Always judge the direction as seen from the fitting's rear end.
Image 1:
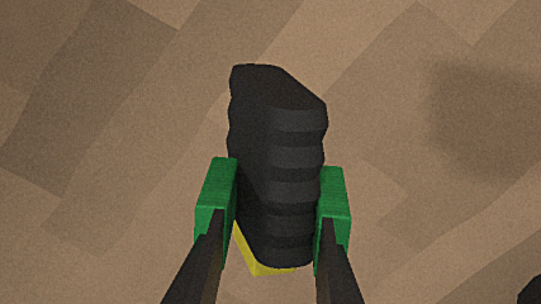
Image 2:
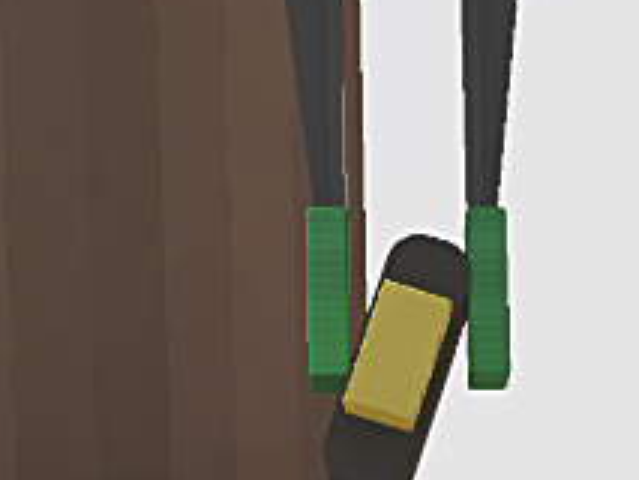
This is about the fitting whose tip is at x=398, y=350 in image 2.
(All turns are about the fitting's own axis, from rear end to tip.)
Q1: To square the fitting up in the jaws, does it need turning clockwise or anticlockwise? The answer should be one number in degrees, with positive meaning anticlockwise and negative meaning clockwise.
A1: -19
